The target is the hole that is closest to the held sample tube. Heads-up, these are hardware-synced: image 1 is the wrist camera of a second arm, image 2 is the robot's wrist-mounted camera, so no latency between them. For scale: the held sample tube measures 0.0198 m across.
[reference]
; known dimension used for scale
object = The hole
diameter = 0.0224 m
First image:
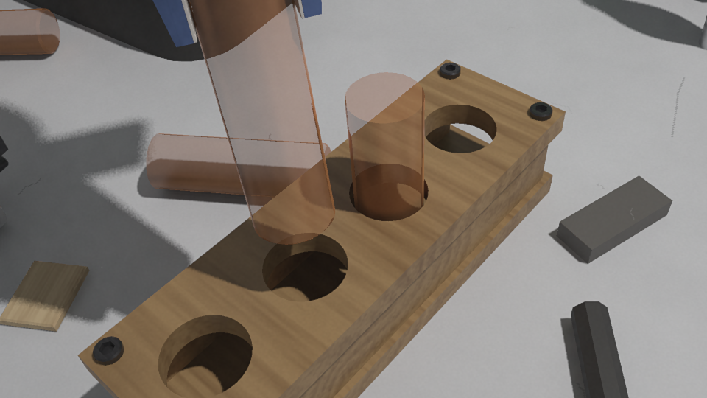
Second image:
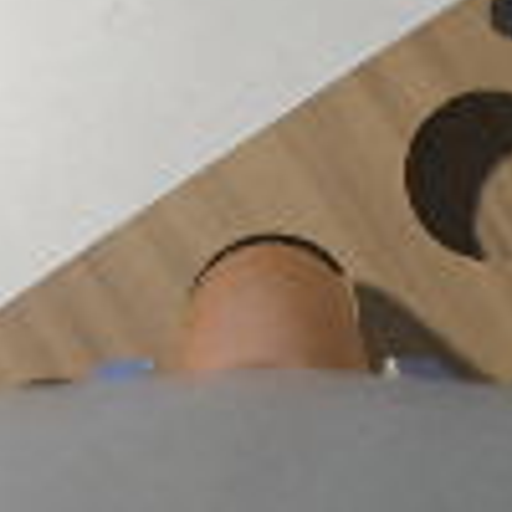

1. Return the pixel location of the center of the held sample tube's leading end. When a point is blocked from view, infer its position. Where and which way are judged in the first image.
[295, 219]
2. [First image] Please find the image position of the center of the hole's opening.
[305, 265]
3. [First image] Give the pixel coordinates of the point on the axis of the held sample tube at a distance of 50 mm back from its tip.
[247, 24]
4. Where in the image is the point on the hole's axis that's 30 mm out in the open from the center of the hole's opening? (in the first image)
[289, 185]
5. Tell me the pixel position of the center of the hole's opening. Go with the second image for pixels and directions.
[272, 319]
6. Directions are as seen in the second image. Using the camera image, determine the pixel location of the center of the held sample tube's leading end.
[270, 324]
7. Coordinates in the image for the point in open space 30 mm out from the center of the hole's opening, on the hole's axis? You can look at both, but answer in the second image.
[265, 329]
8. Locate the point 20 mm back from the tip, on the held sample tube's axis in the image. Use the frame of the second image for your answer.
[270, 364]
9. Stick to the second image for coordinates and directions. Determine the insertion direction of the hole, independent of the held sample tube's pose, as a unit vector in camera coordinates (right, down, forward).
[0.03, -0.09, 1.00]
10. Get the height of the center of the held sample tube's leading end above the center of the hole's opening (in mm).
18.4 mm
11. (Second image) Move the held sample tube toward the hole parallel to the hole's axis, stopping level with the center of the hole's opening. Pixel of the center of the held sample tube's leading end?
[275, 319]
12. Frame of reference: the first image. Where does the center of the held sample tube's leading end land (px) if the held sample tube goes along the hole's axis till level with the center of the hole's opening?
[304, 266]
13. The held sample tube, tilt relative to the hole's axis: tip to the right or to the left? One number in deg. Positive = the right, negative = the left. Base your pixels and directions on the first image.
2
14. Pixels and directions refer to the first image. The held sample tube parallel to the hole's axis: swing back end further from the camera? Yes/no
no
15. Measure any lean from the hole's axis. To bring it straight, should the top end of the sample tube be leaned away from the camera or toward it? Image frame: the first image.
Lean it 9 degrees toward the camera.
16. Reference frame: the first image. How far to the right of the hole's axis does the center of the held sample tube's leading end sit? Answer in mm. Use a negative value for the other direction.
-0.3
